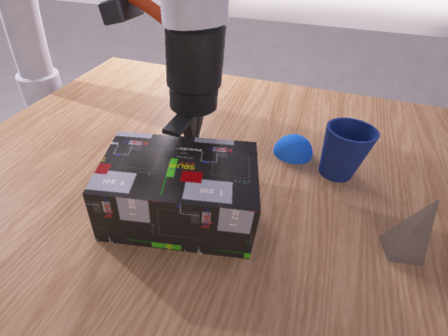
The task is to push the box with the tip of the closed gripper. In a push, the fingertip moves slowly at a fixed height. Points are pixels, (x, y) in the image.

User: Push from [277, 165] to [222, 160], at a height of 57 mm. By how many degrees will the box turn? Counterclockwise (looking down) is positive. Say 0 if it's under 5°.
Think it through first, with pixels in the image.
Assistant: In the image, it goes mostly left.
The center of mass is at [178, 190]. Projected to the push's height, it's at [178, 176].
The push's line passes above the center of mass.
Pushing left, above the center of mass, turns it counterclockwise.
Answer: 9
